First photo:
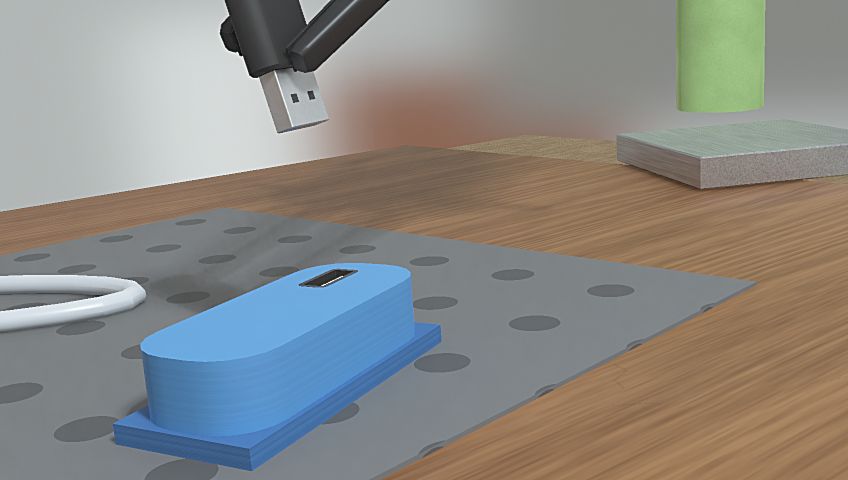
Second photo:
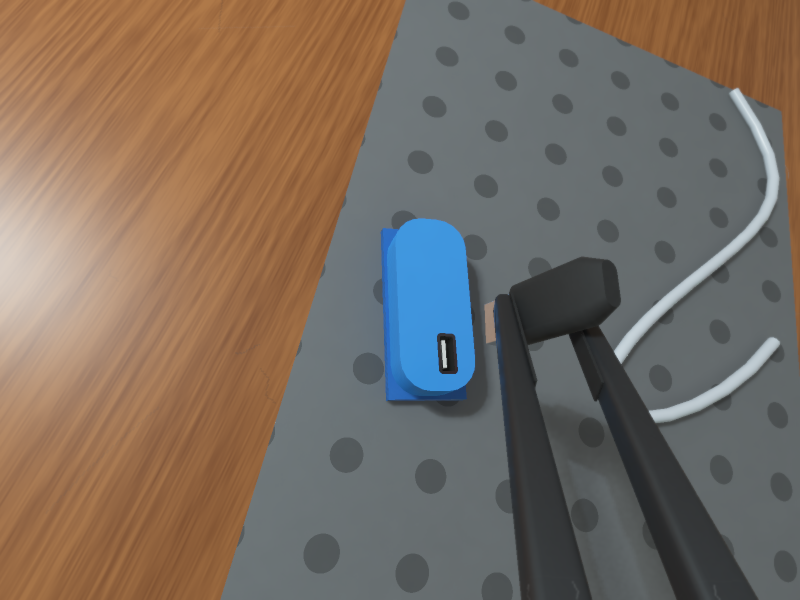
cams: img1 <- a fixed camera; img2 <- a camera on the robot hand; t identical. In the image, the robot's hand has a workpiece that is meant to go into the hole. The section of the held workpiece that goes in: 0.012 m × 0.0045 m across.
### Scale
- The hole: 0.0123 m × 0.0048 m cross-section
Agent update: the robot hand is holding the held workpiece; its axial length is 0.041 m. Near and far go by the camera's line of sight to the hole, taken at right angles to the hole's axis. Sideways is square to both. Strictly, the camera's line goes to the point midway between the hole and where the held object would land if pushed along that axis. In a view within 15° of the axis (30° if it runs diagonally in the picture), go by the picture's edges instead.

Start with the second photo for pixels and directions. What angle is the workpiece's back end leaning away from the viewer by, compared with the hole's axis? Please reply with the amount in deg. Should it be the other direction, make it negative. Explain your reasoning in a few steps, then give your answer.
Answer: Leading end at (490, 325)
30 mm back along its center line: (572, 296)
If it were straight, that would be at (544, 292)
The difference has a component of 24.5 px away from the viewer
At about 3.41 px/mm, that's 24.5 / 3.41 = 7.2 mm
Its back end leans asin(7.2 / 30) = 14° that way, so its leading end points toward the viewer
Answer: +14
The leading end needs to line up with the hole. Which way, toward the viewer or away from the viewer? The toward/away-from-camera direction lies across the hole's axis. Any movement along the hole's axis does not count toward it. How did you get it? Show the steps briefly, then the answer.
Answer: The second photo: leading end at (490, 325), hole at (447, 353)
The first photo: leading end at (303, 126), hole at (328, 277)
Let g be the gap along the axis, d the offset away from the second photo's camera, and s the offset downward in the second photo
s ≈ -0.7 mm
In the second photo it looks 15.1 mm out along the axis: 0.41 g + 0.91 d = 15.1
In the first photo it looks 30.9 mm out along the axis: 0.97 g + 0.02 d + 0.25 s = 30.9
Solving: g = 32.0 mm, d = 2.2 mm
Answer: toward
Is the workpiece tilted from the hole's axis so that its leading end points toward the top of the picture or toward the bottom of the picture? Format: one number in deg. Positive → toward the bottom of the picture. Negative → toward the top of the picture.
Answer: -8
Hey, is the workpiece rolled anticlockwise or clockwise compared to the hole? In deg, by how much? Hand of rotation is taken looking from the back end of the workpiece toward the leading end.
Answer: 4° clockwise
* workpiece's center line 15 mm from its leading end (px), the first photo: (280, 55)
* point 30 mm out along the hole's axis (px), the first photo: (316, 135)
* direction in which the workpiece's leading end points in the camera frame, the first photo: [0.30, 0.95, 0.07]
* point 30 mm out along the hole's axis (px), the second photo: (483, 332)
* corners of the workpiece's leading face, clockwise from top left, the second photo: (483, 304), (495, 307), (497, 346), (485, 344)
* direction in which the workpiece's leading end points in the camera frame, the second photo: [-0.52, 0.27, 0.81]
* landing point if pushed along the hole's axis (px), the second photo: (451, 348)
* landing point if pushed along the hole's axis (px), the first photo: (317, 279)
